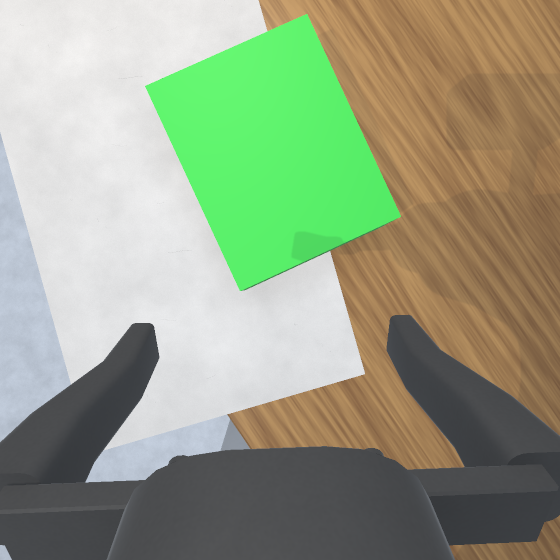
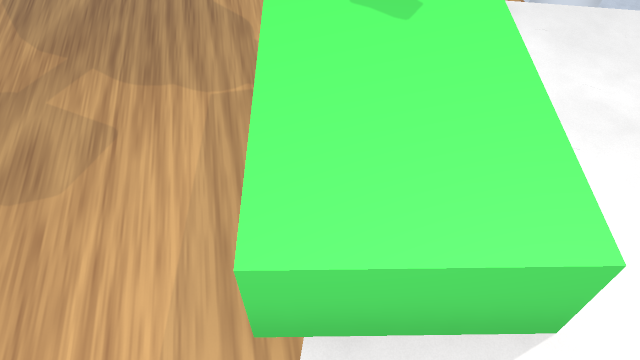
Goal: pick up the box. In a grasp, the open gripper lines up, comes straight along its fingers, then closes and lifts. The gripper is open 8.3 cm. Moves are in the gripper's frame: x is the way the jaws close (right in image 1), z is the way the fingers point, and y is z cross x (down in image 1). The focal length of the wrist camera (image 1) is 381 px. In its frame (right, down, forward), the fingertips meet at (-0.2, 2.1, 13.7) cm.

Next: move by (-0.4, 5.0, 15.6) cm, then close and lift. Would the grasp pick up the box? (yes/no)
no

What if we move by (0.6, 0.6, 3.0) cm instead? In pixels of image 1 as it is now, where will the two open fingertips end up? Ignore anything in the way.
(191, 314) and (380, 308)

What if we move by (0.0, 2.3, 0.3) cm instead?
(168, 389) and (381, 381)
